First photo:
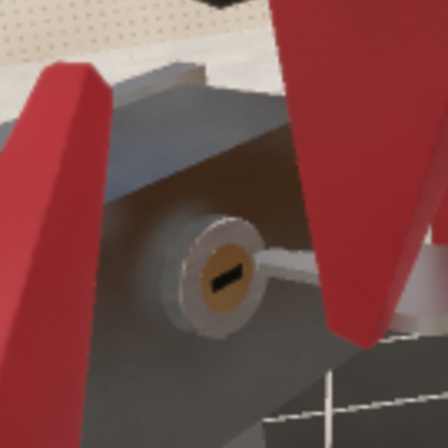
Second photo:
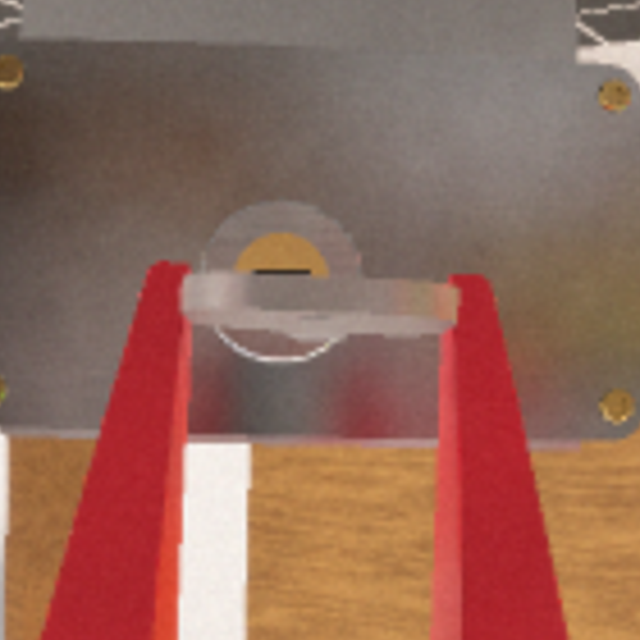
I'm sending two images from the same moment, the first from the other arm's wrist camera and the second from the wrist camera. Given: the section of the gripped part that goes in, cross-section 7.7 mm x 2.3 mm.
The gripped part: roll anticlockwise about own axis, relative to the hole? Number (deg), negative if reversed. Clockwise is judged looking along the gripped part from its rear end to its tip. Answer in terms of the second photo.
-1
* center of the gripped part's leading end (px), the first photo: (258, 258)
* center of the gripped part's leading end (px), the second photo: (313, 332)
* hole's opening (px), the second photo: (281, 279)
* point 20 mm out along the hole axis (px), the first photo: (305, 295)
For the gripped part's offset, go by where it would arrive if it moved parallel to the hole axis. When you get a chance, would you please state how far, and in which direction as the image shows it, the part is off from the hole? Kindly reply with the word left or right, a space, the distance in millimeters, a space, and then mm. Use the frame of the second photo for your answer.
right 4 mm
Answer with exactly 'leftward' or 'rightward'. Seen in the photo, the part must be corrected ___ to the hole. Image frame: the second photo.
leftward
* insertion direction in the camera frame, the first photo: [-0.86, -0.10, 0.51]
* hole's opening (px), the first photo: (226, 278)
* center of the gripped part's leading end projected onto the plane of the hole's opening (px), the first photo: (205, 247)
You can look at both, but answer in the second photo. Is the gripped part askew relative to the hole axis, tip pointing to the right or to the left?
right
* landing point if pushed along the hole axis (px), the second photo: (307, 338)
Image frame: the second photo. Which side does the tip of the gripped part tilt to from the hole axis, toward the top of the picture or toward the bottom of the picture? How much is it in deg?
0 deg
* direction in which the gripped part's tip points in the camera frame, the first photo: [-0.88, -0.08, 0.47]
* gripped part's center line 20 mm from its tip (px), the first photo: (346, 273)
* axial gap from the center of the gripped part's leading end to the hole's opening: 14 mm
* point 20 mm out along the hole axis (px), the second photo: (287, 262)
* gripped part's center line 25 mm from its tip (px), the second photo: (316, 316)
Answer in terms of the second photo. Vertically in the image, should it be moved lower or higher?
Higher
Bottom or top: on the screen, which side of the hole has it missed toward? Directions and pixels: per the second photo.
bottom
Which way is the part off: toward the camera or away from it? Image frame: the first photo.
Toward the camera, 8 mm.
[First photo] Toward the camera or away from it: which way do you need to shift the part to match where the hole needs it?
Away
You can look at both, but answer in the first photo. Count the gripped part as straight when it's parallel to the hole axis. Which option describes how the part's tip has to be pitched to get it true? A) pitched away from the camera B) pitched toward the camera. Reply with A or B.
A
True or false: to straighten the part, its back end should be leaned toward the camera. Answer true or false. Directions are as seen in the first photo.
true
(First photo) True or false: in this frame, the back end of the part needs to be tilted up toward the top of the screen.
False
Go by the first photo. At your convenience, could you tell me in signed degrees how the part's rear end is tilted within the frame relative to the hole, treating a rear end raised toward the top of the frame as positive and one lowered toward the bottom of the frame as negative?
+2°
